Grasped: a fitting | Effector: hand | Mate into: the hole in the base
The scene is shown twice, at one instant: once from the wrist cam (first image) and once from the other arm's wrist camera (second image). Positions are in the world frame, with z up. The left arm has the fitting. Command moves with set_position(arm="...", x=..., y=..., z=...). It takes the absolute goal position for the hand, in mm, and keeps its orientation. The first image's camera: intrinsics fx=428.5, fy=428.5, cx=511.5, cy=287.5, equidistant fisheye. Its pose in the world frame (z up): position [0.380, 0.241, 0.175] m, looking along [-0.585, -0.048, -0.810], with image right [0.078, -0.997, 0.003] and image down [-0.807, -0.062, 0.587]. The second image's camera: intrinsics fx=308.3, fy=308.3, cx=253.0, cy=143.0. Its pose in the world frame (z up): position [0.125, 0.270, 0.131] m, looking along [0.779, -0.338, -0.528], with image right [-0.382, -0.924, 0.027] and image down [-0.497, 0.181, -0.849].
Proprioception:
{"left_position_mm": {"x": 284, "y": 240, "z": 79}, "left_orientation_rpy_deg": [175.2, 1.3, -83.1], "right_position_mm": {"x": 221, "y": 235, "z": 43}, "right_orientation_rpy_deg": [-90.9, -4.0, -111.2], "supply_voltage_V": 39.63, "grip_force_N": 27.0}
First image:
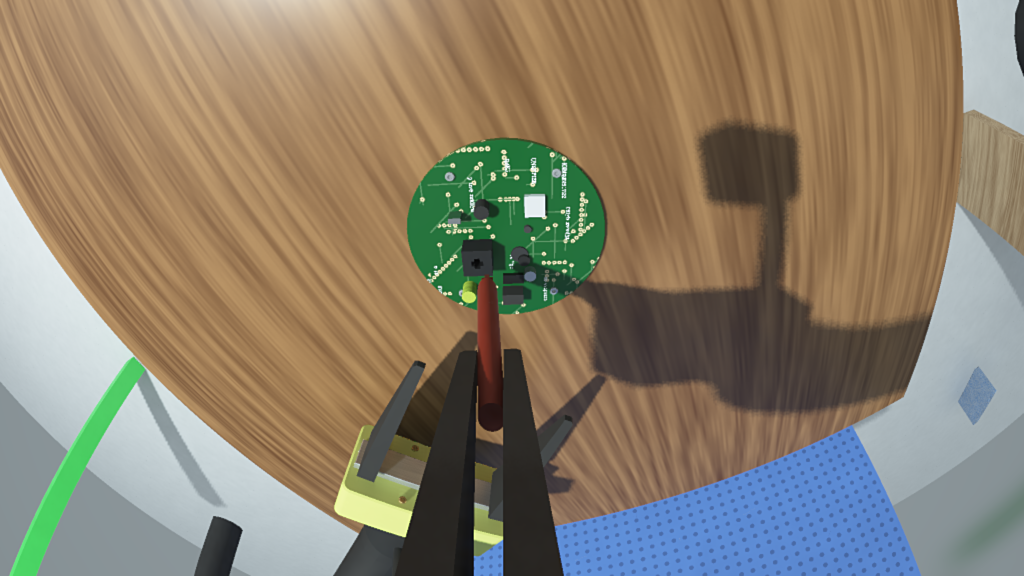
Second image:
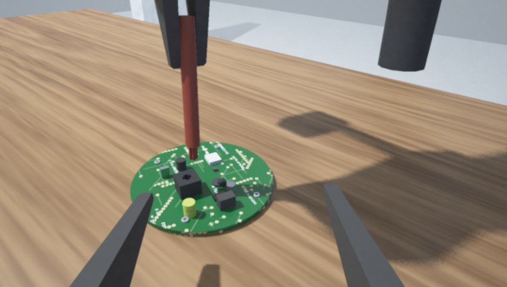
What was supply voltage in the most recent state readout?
39.63 V
